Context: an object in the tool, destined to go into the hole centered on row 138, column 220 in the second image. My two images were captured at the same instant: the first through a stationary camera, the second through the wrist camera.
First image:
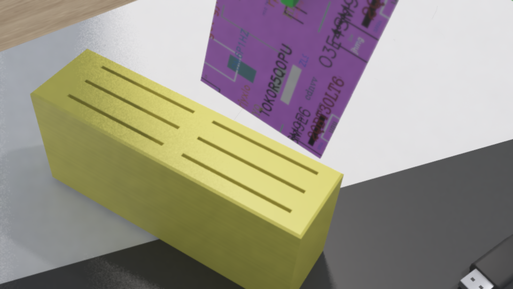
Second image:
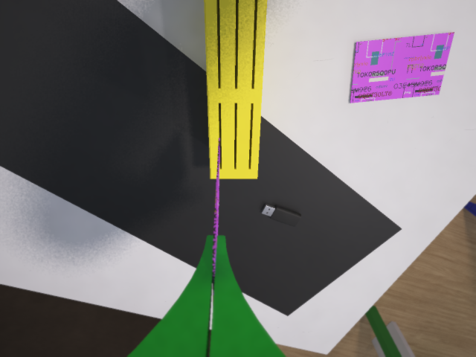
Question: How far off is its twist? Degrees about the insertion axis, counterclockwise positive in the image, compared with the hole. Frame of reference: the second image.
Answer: -2
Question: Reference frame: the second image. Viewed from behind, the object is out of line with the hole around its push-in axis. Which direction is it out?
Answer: Clockwise
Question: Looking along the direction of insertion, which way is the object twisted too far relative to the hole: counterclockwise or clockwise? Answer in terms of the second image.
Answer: clockwise
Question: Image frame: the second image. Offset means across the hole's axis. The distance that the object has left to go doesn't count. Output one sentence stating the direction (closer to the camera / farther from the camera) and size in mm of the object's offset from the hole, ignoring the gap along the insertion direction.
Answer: The object is 8.4 mm farther from the camera.
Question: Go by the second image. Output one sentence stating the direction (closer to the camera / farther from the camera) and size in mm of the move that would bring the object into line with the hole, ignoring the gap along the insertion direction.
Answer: Move it 8.4 mm closer to the camera.
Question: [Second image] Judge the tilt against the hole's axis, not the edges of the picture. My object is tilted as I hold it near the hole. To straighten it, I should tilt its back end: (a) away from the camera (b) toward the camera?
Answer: b
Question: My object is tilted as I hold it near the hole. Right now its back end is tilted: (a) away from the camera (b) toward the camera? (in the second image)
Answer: a
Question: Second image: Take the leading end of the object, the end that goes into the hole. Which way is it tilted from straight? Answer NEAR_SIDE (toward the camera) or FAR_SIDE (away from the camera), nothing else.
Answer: NEAR_SIDE
